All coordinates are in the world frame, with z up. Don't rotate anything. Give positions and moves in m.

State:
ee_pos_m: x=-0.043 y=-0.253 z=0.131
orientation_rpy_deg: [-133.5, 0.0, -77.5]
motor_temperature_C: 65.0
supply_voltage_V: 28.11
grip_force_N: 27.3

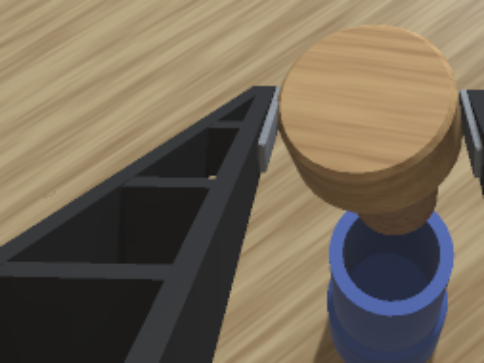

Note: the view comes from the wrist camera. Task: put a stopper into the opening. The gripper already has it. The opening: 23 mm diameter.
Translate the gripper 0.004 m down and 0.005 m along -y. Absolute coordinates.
x=-0.043 y=-0.258 z=0.127
